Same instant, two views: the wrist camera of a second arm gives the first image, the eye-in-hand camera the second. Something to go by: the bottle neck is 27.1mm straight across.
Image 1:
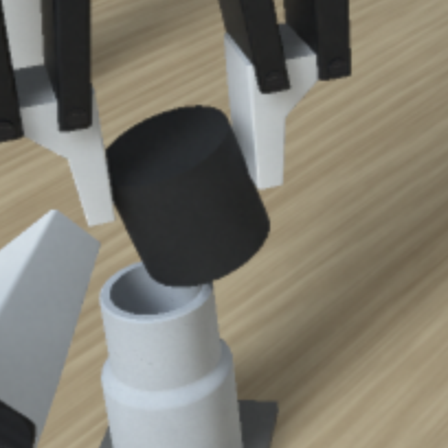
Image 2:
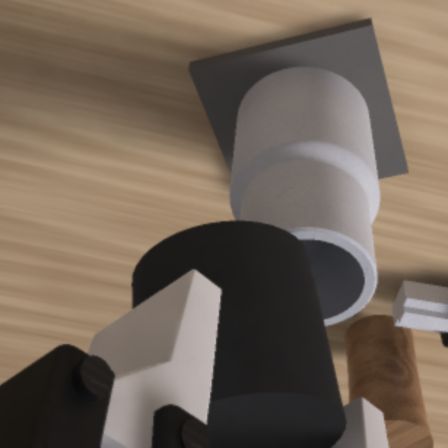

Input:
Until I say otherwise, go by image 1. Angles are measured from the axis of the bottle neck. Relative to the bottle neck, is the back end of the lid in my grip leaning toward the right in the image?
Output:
No
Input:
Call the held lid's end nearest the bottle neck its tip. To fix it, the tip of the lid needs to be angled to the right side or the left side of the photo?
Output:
It needs to be angled to the left side.
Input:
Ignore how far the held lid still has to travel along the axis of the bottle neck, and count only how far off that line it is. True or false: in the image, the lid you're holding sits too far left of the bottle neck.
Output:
False
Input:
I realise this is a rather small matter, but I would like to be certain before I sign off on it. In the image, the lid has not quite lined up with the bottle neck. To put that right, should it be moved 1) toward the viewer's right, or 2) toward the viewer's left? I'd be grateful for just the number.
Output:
2
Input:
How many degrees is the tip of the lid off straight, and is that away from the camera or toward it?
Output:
2°, away from the camera
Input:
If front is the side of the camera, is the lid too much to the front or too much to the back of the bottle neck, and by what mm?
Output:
Too much to the back, 10 mm.
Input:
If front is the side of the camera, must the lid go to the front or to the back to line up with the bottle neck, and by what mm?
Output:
To the front, 10 mm.
